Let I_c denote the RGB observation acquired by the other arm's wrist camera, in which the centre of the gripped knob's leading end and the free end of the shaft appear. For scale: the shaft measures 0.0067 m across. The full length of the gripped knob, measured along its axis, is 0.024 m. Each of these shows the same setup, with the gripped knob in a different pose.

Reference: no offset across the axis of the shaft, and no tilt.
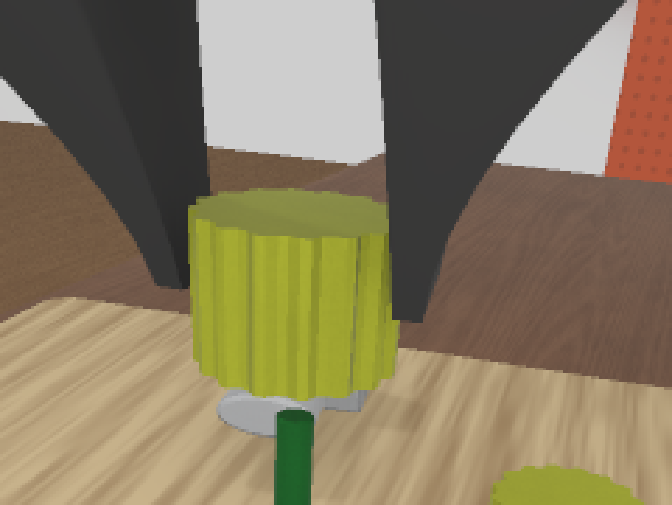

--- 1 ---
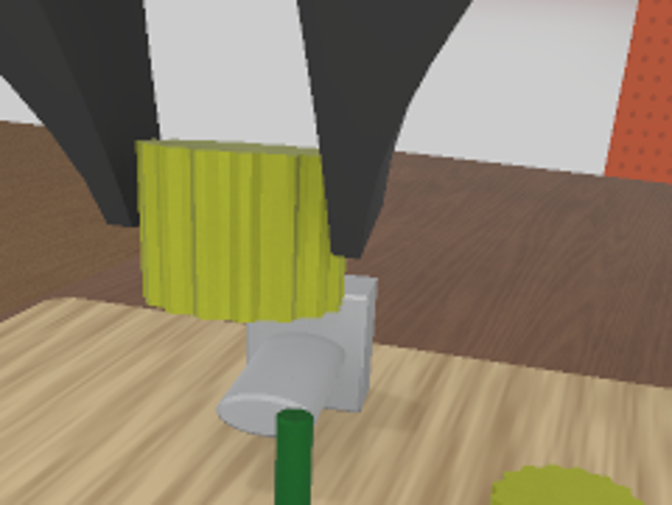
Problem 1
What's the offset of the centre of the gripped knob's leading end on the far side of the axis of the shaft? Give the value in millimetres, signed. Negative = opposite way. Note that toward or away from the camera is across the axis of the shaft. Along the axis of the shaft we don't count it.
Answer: 8.8
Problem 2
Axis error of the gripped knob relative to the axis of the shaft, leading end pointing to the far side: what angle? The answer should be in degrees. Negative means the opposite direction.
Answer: -6
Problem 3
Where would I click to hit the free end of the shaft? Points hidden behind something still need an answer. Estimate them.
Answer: (294, 414)

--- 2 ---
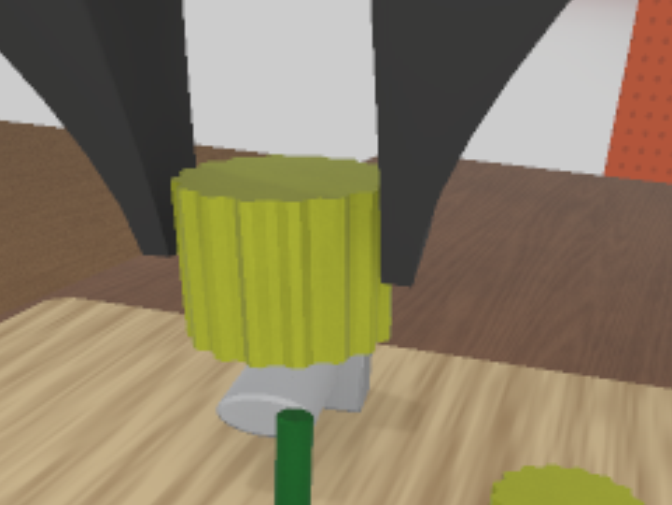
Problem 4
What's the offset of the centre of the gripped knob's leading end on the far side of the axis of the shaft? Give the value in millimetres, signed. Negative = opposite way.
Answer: 1.4
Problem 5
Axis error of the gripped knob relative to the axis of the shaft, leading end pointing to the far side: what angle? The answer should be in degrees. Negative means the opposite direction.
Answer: 1
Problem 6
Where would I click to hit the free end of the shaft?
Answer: (294, 414)

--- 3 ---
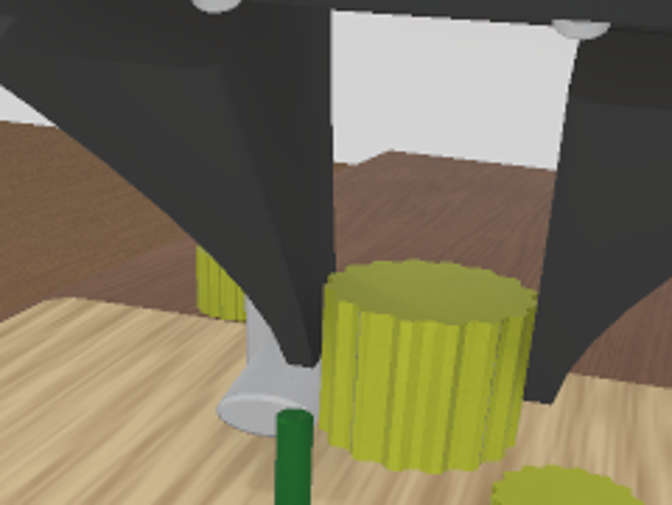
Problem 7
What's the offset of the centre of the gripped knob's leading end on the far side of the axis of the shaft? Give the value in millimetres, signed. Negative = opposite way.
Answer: -2.3
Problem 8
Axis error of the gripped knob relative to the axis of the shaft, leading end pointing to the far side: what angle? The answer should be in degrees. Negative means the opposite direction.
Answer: 0
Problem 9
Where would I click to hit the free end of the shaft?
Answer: (294, 414)
